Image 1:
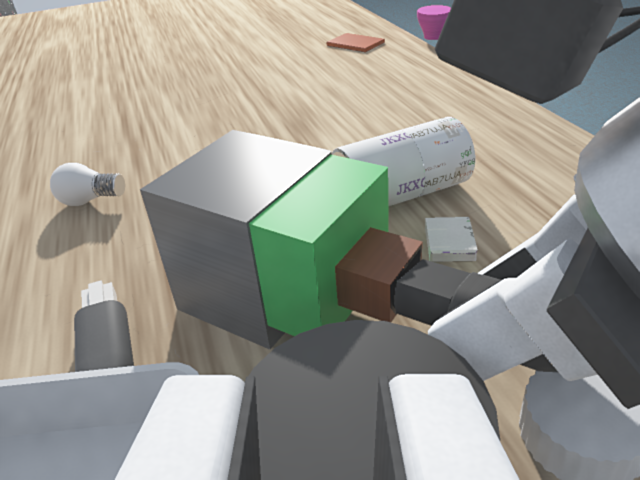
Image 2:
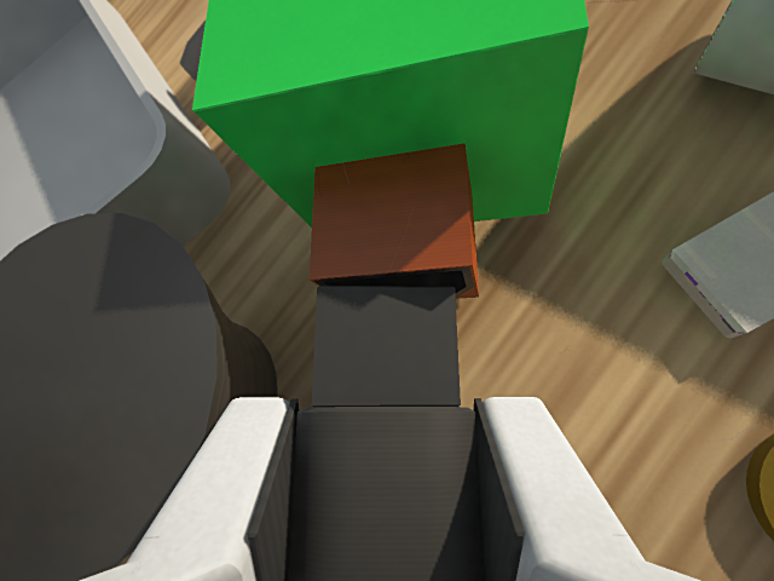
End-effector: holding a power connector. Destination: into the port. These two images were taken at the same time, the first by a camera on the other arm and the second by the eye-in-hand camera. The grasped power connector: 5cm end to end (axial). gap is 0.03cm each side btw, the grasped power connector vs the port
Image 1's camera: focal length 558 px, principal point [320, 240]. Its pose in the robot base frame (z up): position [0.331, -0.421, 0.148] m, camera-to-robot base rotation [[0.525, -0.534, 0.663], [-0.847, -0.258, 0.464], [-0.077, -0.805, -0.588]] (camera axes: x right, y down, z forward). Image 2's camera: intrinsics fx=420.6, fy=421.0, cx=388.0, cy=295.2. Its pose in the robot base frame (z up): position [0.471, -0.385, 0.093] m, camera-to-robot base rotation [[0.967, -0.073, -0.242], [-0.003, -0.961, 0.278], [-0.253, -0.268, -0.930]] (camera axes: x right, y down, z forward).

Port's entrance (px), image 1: [406, 282]
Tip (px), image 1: [407, 287]
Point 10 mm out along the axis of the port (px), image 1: [436, 291]
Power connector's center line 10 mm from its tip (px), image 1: [437, 297]
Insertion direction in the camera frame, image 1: [-0.85, -0.26, 0.46]
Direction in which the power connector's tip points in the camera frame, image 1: [-0.85, -0.26, 0.46]
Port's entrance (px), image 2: [400, 289]
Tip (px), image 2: [386, 297]
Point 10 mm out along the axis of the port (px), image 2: [400, 351]
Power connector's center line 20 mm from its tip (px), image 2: [386, 428]
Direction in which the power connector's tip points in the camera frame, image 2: [0.00, -0.96, 0.28]
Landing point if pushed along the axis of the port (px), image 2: [386, 289]
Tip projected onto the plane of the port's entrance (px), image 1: [403, 286]

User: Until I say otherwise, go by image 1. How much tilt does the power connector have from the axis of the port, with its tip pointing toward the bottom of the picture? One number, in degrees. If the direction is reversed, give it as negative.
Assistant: 0

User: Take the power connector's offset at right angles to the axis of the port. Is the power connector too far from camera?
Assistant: No

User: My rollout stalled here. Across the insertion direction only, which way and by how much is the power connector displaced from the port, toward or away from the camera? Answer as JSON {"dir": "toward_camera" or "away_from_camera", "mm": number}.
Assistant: {"dir": "toward_camera", "mm": 1.7}

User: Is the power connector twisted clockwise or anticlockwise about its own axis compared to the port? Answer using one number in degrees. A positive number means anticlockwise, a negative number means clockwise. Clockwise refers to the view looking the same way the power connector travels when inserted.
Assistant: -15

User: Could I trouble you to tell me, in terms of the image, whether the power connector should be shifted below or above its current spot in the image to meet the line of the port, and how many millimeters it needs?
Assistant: Above, 1.5 mm

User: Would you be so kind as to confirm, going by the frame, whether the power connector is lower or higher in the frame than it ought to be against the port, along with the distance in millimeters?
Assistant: Lower, 1.5 mm
